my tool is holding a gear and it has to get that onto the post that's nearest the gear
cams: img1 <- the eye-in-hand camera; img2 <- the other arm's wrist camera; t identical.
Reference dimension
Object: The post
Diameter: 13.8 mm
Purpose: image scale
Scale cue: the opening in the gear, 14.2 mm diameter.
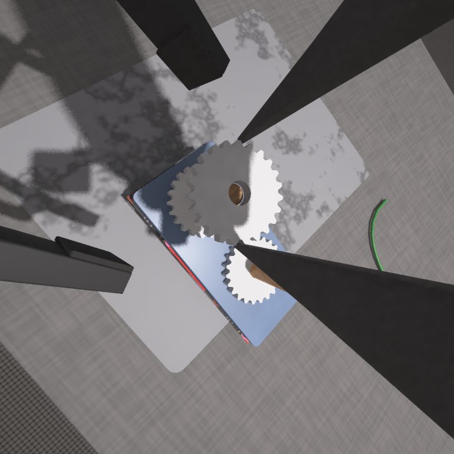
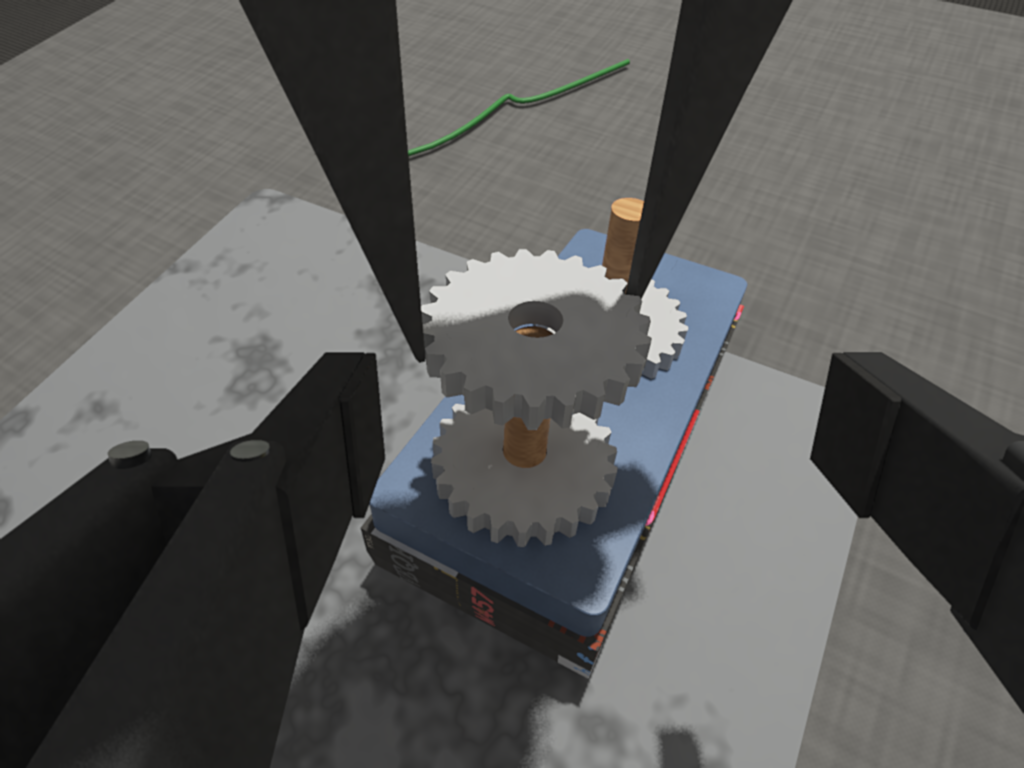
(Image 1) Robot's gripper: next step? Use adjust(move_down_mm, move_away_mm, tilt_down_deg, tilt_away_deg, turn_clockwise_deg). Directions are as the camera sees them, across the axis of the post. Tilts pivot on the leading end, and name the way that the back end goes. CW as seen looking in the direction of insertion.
adjust(0.0, 0.0, 0, 0, 0)
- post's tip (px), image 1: (233,194)
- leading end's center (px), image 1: (233,194)
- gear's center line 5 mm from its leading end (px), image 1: (237,193)
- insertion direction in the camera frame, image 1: [-0.40, -0.01, 0.92]
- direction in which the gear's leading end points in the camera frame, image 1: [-0.39, -0.01, 0.92]
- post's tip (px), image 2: (533,343)
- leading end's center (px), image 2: (533,342)
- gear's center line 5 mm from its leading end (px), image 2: (534,328)
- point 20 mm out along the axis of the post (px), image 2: (538,283)
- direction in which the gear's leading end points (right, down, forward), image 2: [-0.03, 0.67, 0.74]
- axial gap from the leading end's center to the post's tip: 0.4 mm
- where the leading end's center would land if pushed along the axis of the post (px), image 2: (533,343)
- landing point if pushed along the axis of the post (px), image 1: (233,194)
